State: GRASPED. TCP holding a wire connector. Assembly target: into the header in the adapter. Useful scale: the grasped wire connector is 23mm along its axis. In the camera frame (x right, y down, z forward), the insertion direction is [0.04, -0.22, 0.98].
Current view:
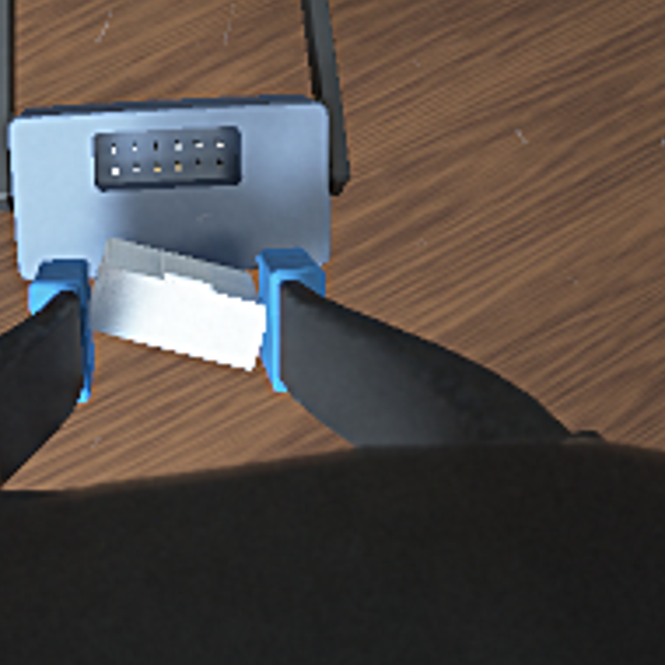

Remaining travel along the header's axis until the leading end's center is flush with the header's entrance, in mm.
Can't tell exactly when looking along the axis: roughly 0 to 15 mm. A side view would help.
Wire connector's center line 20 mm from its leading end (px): [176, 313]
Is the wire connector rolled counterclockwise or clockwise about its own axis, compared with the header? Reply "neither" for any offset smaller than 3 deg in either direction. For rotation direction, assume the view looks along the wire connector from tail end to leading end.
Clockwise
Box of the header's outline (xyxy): [92, 125, 242, 192]
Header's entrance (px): [167, 159]
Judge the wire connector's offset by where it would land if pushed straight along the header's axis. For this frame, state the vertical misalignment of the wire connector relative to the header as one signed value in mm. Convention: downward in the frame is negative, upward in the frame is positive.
-22 mm
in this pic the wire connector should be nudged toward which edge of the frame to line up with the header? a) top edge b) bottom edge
a
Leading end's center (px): [172, 281]
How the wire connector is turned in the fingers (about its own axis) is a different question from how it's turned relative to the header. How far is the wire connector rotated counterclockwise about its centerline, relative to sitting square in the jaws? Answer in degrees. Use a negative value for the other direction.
-18
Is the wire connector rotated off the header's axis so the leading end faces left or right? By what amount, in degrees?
0 deg
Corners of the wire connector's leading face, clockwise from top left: [107, 236], [252, 273], [236, 326], [93, 290]
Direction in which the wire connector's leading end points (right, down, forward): [0.04, -0.21, 0.98]
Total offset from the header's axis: 22 mm
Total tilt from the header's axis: 0 deg
